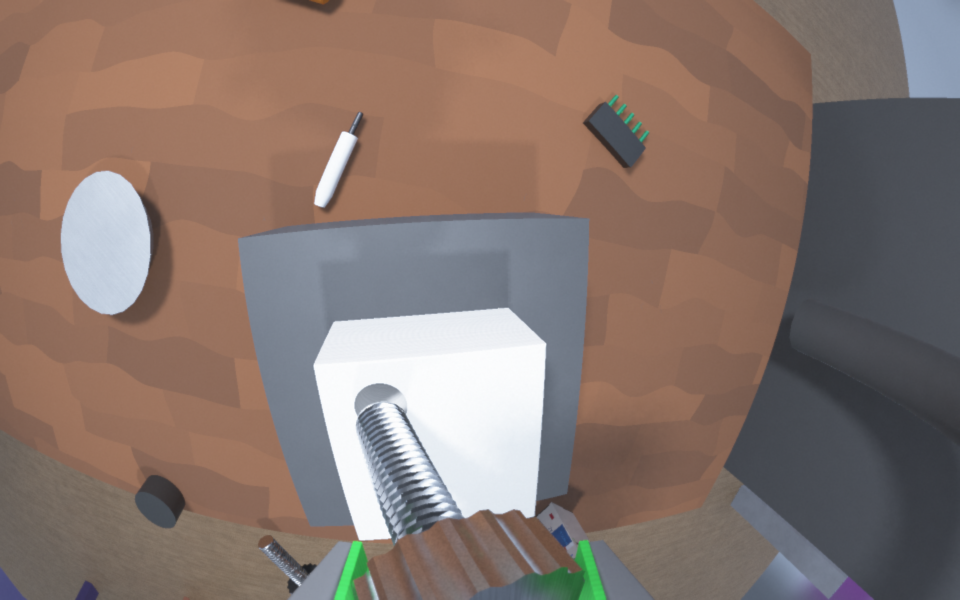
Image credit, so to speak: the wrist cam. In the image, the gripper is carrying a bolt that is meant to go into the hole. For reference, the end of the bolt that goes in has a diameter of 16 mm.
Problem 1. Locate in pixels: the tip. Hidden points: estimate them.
[380, 423]
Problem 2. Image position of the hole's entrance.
[380, 406]
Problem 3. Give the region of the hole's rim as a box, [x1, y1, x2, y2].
[353, 382, 407, 429]
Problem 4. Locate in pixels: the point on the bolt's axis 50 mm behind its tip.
[442, 556]
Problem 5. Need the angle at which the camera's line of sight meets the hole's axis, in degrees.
30°
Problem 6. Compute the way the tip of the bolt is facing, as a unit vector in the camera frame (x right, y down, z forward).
[-0.43, -0.26, 0.87]
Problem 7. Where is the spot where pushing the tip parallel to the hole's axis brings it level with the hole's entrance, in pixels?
[381, 410]
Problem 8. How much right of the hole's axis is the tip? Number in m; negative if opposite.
+0.0002
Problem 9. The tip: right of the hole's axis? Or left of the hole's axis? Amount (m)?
right, 0.0002 m
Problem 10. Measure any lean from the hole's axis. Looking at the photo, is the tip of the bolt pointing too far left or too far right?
It's pointing too far left.
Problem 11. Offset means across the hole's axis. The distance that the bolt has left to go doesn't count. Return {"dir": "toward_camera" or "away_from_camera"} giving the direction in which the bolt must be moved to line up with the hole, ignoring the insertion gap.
{"dir": "toward_camera"}
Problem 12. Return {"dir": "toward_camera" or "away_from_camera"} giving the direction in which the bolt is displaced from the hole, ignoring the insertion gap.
{"dir": "away_from_camera"}
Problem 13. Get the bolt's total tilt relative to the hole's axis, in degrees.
13°
